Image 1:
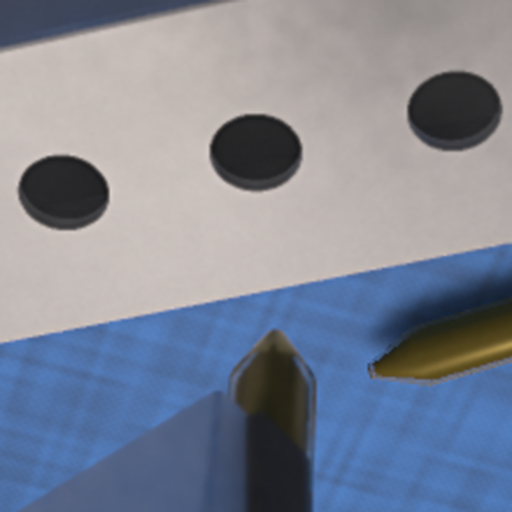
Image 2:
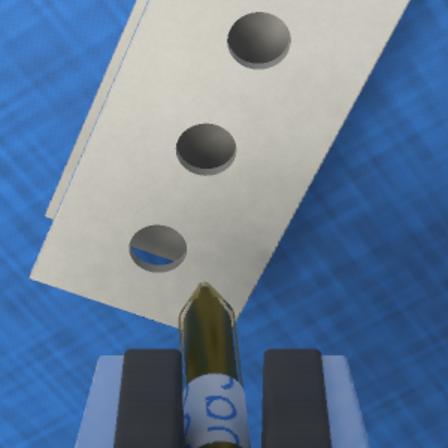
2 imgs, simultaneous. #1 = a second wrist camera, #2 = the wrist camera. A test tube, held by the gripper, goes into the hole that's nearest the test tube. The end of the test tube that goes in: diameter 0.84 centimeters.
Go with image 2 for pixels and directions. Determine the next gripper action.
Tilt the test tube's back end 4° left, pivoting on its leading end. Shift the test tube 3 mm toward the camera. Then push it straight in.
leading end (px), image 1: [275, 337]
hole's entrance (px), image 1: [255, 153]
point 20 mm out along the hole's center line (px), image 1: [253, 256]
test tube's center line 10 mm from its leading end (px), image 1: [271, 403]
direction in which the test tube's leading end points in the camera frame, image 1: [0.06, -0.42, 0.90]
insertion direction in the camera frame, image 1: [0.02, -0.47, 0.88]
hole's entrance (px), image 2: [206, 149]
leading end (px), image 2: [204, 287]
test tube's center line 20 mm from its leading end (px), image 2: [211, 377]
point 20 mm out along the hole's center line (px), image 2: [204, 212]
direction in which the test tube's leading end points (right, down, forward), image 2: [-0.07, -0.42, 0.90]
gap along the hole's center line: 36 mm
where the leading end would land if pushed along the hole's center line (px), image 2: [207, 164]
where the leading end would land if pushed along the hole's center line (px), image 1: [276, 138]
